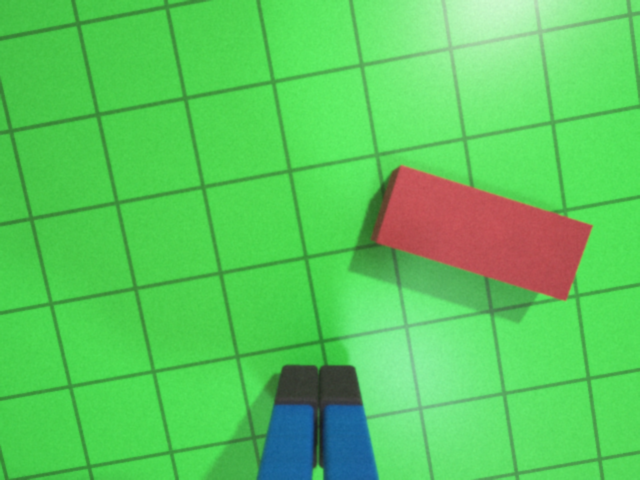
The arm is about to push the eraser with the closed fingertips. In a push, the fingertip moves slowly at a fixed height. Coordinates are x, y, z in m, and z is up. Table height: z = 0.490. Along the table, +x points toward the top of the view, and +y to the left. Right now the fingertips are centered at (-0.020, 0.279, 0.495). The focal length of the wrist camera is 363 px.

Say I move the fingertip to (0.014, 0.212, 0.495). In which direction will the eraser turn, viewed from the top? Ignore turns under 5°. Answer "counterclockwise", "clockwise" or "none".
counterclockwise

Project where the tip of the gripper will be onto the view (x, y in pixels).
(566, 271)

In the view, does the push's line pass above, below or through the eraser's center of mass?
Below it

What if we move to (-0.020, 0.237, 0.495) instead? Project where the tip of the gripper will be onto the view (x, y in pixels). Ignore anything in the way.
(470, 394)

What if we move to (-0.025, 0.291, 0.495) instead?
(272, 412)
